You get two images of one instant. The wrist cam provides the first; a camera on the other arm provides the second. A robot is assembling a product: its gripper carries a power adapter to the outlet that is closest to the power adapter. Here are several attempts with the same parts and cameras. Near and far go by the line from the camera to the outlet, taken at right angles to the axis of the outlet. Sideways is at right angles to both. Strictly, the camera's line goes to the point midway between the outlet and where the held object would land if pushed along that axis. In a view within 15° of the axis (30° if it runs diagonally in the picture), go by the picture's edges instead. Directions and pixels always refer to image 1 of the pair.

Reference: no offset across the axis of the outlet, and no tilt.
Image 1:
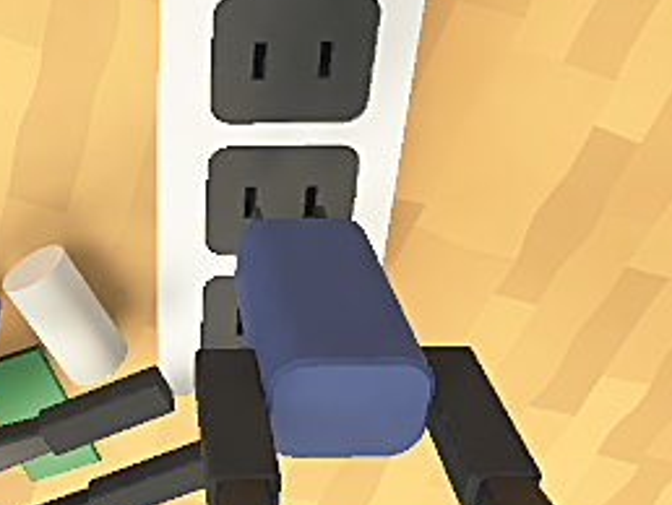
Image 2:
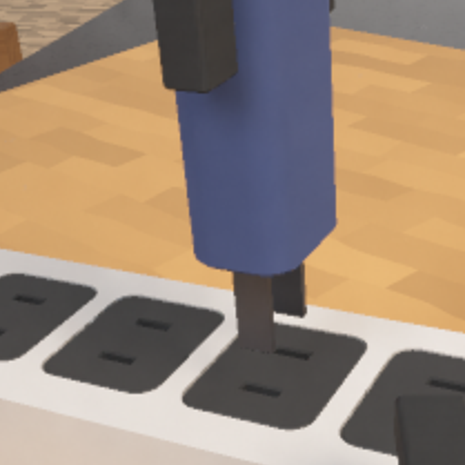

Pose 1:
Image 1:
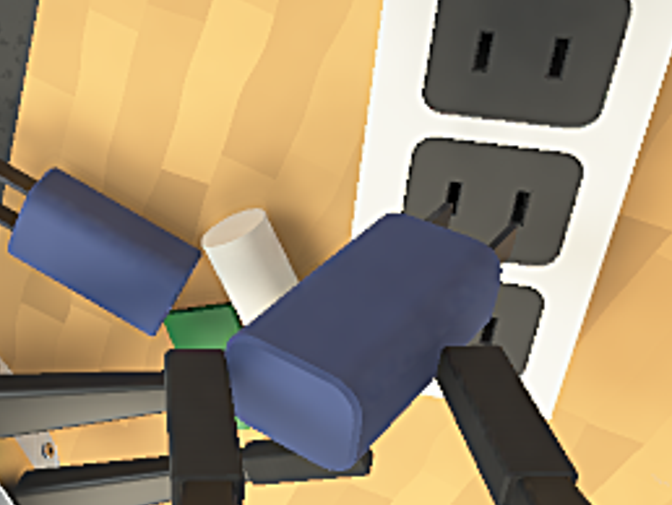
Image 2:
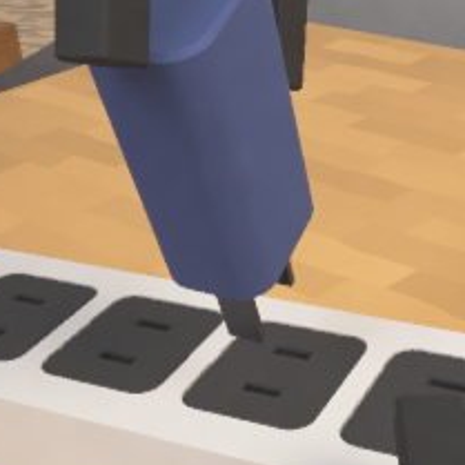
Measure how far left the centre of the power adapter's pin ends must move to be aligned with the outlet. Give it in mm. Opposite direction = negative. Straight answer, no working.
-0.7

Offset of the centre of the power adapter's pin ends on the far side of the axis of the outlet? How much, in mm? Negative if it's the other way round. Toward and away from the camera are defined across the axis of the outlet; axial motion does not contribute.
-1.4

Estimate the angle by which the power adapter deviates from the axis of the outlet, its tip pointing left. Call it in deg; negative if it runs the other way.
-22
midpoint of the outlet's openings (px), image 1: (486, 203)
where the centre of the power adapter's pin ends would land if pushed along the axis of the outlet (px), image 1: (483, 196)
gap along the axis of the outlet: 12.9 mm
